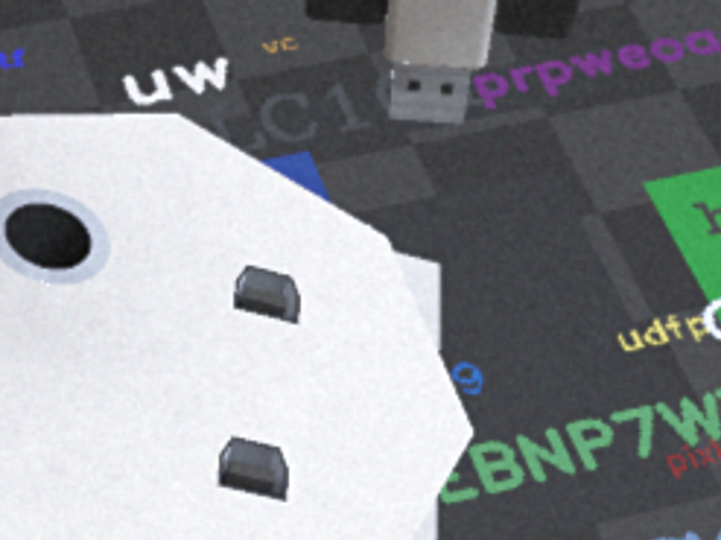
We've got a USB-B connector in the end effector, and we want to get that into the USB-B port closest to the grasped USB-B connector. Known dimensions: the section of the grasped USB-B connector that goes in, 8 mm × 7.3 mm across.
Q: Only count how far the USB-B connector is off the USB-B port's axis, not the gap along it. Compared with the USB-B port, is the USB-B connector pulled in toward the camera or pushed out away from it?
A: Pushed out
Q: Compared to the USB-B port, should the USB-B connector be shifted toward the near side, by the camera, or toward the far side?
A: Toward the near side, 1 mm.
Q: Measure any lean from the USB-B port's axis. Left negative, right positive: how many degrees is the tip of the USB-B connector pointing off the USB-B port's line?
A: 12°
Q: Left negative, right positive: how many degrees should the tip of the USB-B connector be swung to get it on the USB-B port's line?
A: -12°
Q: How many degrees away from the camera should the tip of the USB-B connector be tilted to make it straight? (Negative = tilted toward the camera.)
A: -15°
